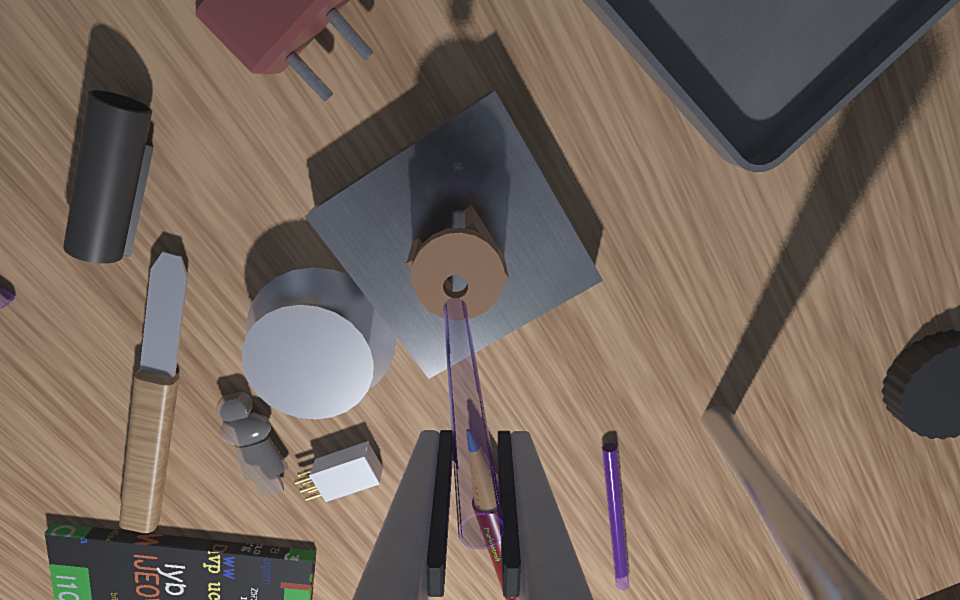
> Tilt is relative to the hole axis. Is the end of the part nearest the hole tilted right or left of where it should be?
left
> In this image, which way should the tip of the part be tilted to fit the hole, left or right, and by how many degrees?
Right, 3 degrees
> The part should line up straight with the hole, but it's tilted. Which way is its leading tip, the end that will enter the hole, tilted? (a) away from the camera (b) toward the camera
a
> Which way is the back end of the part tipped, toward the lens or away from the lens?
Toward the lens
